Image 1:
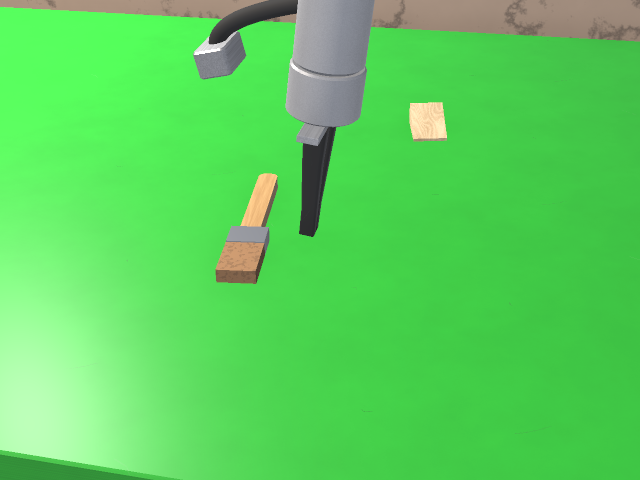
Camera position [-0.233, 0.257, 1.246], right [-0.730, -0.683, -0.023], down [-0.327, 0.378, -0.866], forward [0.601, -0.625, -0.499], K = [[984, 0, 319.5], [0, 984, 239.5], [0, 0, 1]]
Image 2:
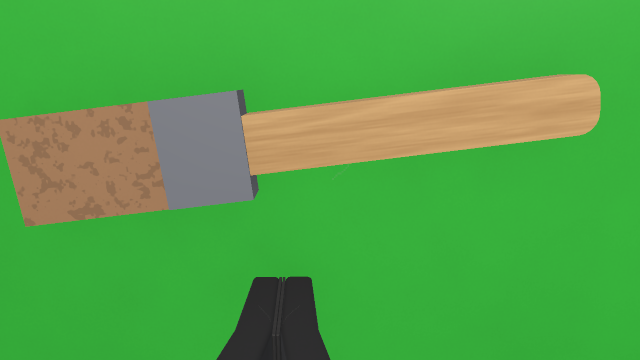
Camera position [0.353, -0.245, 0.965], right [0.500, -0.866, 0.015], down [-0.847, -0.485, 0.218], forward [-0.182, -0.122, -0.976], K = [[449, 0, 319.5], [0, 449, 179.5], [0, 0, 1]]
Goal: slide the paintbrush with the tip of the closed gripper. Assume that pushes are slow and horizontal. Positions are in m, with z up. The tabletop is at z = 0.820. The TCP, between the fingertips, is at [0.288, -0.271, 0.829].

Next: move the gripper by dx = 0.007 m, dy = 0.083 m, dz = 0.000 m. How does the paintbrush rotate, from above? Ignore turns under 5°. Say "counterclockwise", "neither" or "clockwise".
clockwise
